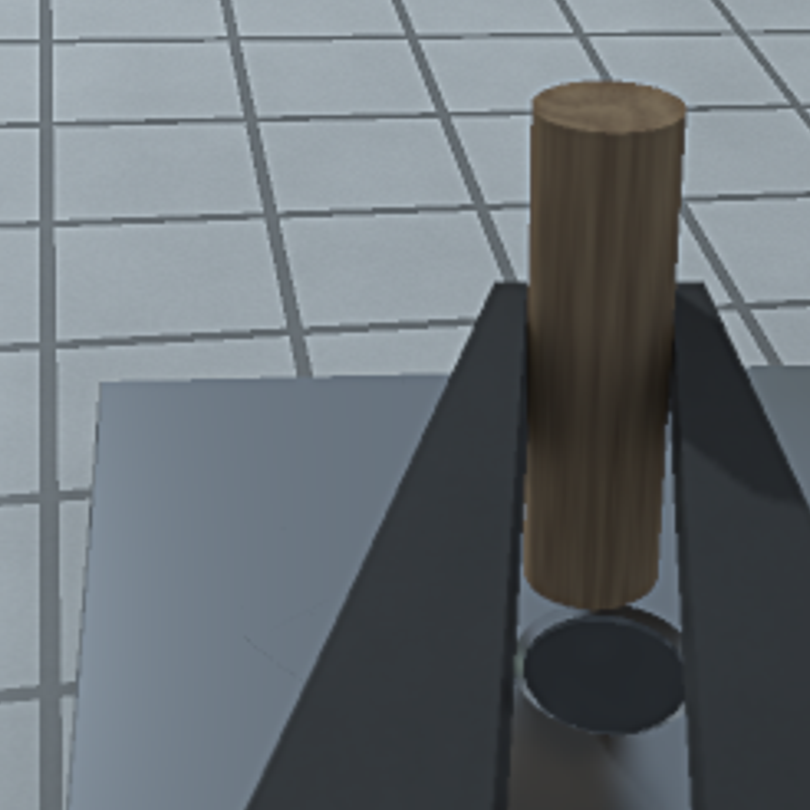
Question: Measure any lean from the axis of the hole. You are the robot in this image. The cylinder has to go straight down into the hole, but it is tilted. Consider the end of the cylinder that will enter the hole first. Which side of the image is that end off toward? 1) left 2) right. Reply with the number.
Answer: 2
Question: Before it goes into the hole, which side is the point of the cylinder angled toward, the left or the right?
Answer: It's angled toward the right.
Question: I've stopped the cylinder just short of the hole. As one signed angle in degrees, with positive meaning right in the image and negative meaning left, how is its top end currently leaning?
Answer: -4°
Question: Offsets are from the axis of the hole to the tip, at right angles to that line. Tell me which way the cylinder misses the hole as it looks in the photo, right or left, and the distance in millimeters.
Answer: Left, 3 millimeters
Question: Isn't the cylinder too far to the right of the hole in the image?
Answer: No
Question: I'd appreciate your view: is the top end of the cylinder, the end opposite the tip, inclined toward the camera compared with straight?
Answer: No
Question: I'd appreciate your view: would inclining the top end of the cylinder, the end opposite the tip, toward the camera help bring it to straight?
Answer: Yes
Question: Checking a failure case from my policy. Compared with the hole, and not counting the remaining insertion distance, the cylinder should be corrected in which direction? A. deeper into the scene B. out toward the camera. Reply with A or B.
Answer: B
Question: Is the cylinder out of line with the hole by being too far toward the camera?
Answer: No
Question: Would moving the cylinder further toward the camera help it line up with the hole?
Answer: Yes
